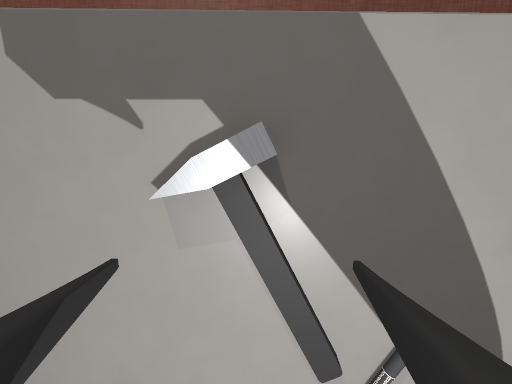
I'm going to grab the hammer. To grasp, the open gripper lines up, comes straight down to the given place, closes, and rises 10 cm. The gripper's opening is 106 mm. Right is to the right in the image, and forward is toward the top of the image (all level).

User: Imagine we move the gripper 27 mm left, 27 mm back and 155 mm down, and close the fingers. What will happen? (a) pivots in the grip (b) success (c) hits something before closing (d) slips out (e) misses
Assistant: a

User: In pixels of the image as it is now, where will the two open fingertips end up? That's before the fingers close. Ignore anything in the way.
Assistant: [168, 214] and [273, 215]
